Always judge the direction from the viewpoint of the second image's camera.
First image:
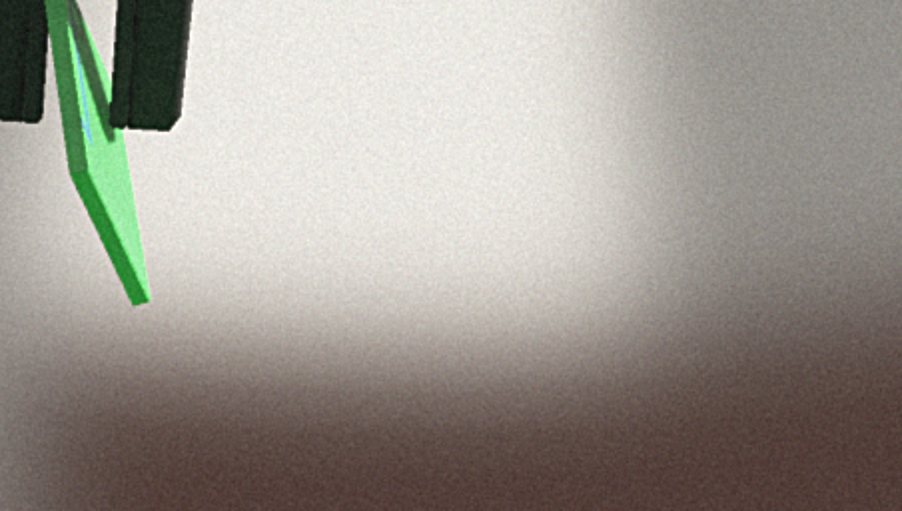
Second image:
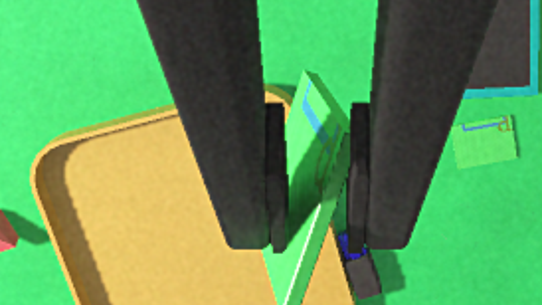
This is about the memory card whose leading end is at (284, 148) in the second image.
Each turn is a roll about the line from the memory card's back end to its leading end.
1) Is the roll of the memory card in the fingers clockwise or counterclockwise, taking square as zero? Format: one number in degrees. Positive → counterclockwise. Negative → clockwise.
-19
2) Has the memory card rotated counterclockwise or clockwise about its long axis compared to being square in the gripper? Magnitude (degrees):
clockwise, 19°
